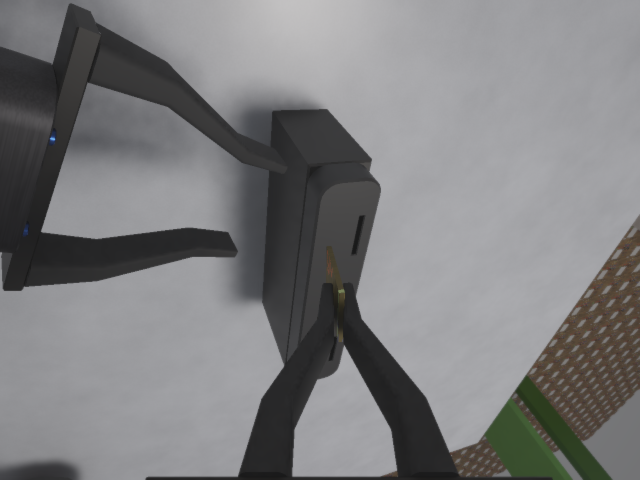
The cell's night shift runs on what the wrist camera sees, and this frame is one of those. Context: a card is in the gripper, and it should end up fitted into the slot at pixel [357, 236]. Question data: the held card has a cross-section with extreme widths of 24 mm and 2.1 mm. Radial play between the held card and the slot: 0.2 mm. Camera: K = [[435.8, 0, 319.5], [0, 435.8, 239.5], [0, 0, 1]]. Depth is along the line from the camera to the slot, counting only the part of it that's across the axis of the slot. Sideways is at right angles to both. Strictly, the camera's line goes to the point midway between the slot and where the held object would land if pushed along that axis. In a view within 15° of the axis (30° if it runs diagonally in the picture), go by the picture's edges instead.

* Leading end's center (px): (328, 269)
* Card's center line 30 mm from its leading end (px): (340, 315)
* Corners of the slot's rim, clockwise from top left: (359, 216), (364, 215), (356, 254), (351, 255)
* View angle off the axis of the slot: 47°
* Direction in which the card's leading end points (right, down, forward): [-0.13, -0.52, 0.84]
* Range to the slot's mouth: 21.6 cm
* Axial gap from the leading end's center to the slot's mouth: 22.6 mm
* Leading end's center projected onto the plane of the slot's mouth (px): (311, 237)

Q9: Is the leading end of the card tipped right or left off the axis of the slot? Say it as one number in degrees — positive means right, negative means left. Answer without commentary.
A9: 8

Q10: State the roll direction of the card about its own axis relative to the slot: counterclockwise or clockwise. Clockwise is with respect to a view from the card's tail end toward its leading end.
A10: Counterclockwise

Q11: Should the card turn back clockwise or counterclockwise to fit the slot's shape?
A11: clockwise

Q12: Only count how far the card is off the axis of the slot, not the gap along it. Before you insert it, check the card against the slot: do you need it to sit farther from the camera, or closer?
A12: Farther

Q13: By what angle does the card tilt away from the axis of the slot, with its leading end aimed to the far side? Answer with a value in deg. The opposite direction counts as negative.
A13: 13

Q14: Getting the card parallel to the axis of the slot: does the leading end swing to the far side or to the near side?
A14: Near side
